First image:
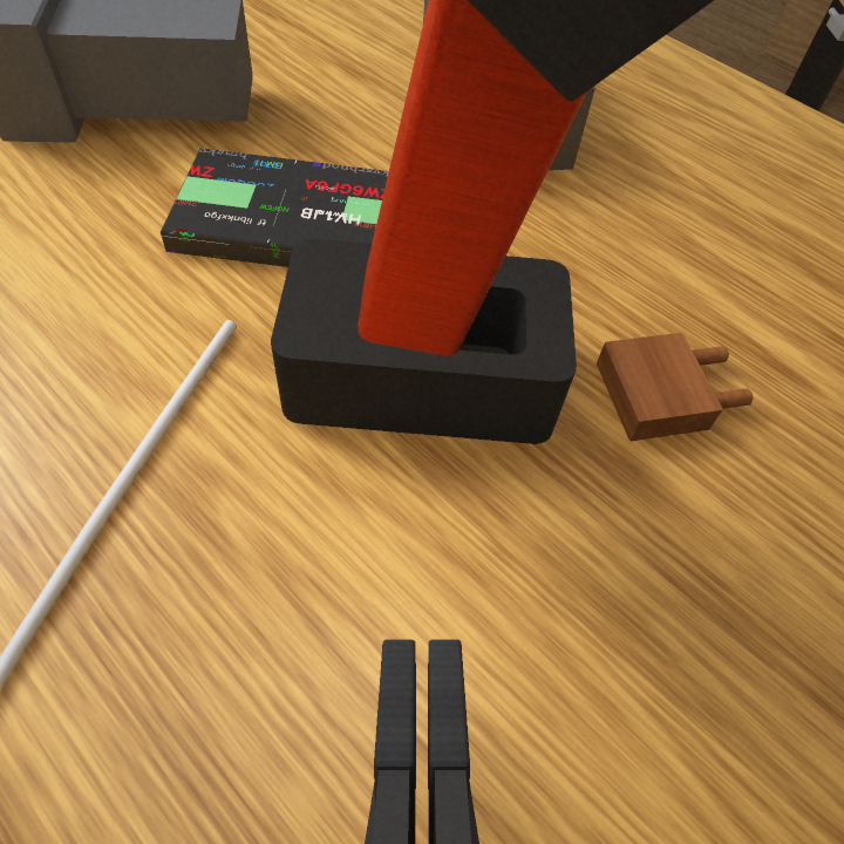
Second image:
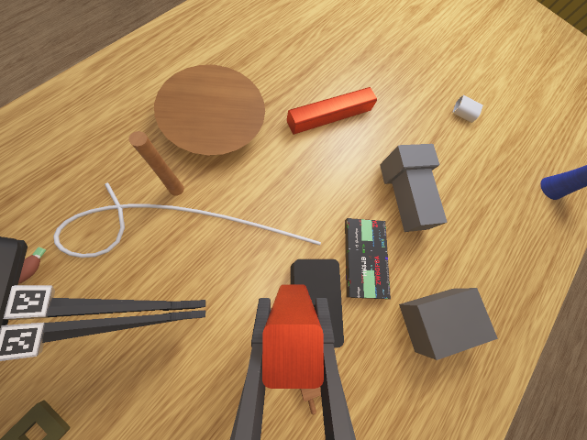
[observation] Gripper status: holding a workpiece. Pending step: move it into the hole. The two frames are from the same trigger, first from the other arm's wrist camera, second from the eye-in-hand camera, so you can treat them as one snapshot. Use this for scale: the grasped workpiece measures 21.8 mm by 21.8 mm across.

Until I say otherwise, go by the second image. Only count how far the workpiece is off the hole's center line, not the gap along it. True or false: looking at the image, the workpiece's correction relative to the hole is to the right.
True
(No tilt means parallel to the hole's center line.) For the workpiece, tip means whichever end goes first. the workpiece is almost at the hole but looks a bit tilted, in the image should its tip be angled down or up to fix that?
its tip should be angled down.
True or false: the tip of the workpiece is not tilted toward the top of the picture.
False
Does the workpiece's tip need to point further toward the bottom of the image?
Yes
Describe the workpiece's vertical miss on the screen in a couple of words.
Too far up
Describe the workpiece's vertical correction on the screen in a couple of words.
Move it down
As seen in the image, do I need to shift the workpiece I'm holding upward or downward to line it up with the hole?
downward
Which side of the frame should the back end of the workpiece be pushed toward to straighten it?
Right
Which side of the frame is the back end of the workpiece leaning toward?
Left
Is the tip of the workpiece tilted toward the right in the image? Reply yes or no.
yes
